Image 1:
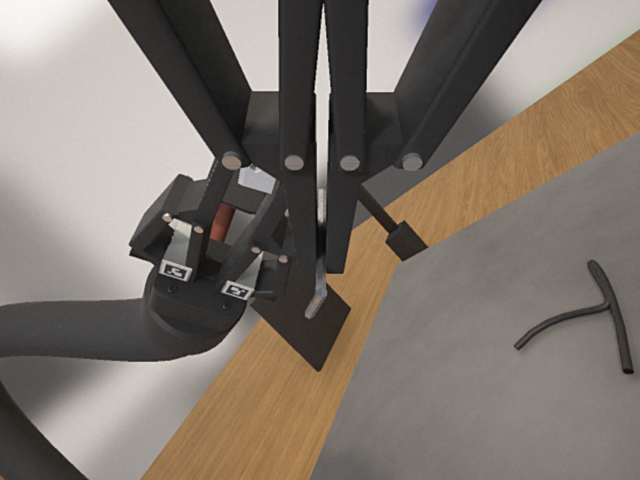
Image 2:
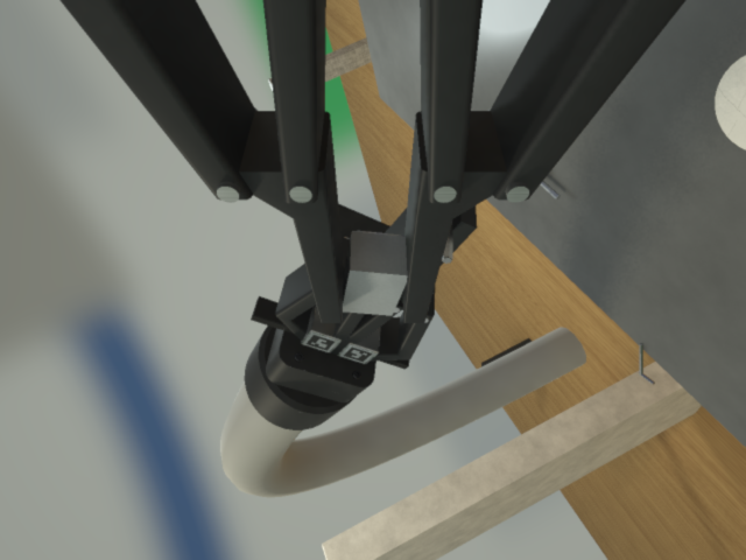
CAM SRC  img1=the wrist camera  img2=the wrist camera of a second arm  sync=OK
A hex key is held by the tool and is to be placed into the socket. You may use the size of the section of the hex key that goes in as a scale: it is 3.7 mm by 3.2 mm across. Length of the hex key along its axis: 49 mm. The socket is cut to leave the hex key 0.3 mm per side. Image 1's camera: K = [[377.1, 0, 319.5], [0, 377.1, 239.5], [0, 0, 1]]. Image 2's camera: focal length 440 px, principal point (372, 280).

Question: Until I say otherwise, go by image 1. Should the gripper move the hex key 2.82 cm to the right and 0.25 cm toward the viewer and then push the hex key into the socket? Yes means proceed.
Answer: No. That move goes the wrong way. Swing the hex key's tail end 7° to the left and 5° away from the viewer, pivoting on its leading end. Move the hex key 2.82 cm to the left and 0.25 cm toward the viewer. Then guide it straight in.
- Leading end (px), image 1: (321, 191)
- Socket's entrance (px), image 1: (255, 168)
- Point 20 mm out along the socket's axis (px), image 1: (243, 208)
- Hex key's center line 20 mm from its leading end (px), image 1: (321, 230)
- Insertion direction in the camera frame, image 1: [0.14, -0.84, 0.52]
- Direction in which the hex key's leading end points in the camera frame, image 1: [0.01, -0.82, 0.58]
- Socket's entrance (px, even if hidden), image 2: (364, 255)
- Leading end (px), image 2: (447, 260)
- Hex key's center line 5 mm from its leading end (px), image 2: (447, 249)
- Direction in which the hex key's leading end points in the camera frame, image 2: [-0.11, 0.79, -0.60]
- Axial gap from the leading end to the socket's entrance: 0.09 cm
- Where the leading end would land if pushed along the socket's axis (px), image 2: (447, 262)
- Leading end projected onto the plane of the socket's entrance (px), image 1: (322, 189)
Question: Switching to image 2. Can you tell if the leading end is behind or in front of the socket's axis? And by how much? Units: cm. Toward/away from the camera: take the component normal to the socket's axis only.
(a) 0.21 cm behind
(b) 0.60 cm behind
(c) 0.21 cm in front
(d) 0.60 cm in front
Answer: b
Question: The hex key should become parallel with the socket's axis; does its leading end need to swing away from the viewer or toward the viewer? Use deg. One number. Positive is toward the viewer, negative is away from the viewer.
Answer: -7
